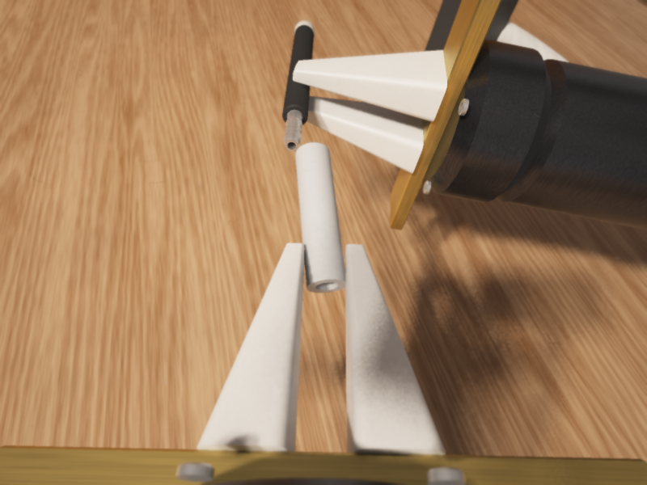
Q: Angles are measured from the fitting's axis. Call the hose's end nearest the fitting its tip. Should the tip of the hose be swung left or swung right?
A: It should be swung right.

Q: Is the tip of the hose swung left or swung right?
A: It's swung left.

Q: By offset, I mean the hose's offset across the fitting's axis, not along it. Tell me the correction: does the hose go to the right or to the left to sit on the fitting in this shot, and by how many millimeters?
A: To the left, 6.7 millimeters

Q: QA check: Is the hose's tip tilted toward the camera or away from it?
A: The tip is tilted 14.8° toward the camera.

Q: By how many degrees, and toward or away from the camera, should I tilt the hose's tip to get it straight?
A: 14.8 degrees, away from the camera.

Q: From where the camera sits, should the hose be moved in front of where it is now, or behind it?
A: behind

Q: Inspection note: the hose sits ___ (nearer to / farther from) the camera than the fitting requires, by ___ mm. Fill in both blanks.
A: Nearer to, 2.9 mm

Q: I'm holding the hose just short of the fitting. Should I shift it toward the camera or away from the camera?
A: I should shift it away from the camera.
